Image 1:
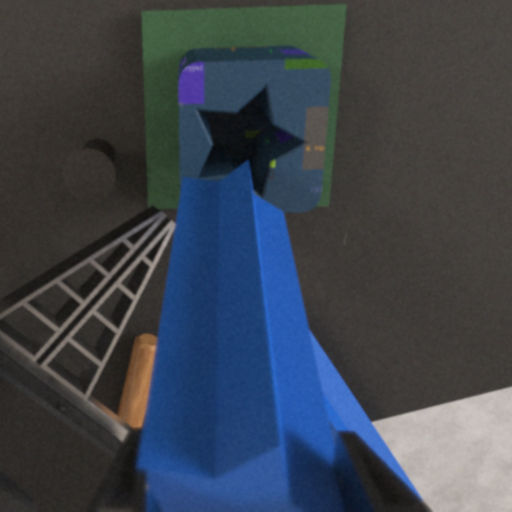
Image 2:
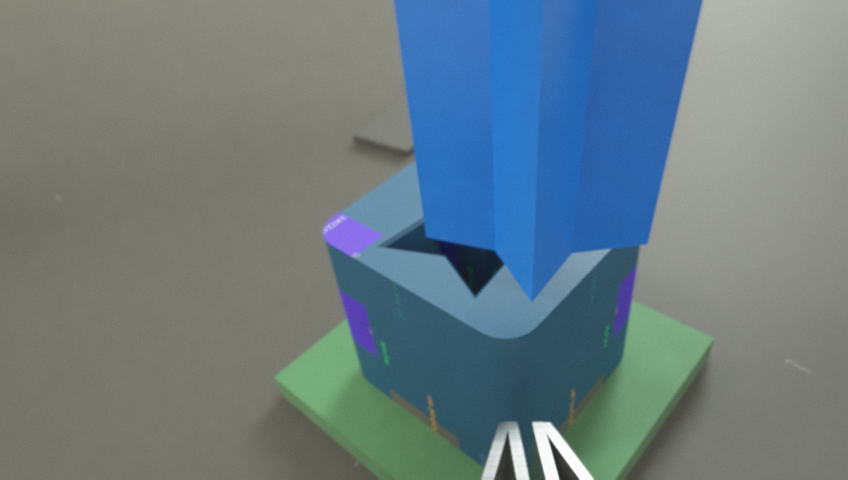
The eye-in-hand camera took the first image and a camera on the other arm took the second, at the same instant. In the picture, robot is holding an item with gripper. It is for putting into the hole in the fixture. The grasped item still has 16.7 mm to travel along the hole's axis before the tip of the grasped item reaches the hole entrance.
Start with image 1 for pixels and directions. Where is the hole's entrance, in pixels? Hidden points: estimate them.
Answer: (245, 144)
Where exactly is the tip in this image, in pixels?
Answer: (227, 209)
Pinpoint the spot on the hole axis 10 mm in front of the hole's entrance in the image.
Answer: (248, 151)
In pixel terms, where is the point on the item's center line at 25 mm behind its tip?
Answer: (227, 238)
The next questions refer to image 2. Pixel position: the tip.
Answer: (534, 216)
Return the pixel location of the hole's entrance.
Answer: (479, 224)
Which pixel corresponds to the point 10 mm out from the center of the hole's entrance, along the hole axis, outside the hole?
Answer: (477, 189)
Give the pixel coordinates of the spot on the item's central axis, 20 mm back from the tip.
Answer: (537, 128)
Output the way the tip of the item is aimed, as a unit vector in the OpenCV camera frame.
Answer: [0.10, 0.70, 0.71]
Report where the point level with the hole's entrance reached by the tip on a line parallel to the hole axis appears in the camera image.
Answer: (533, 279)
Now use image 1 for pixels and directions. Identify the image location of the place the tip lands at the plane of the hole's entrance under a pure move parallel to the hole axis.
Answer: (224, 195)
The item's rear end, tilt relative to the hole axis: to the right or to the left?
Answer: Left
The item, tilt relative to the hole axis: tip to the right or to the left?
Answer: Right
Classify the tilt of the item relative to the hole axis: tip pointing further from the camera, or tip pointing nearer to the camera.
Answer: Nearer
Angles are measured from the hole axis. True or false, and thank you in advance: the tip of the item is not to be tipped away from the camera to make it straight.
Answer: False
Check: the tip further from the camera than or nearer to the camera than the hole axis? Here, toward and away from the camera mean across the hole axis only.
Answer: Further
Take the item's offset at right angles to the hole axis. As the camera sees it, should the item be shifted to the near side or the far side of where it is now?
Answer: the near side
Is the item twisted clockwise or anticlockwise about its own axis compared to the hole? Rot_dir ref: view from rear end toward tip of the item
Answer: Clockwise
